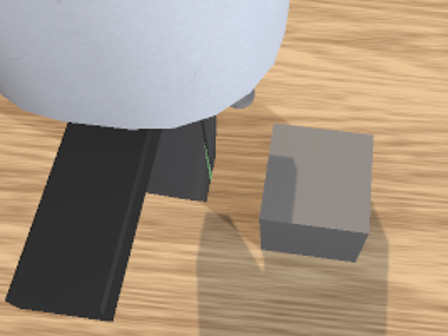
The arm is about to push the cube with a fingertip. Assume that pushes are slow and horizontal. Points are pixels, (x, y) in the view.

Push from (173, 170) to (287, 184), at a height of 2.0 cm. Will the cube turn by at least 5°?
No.
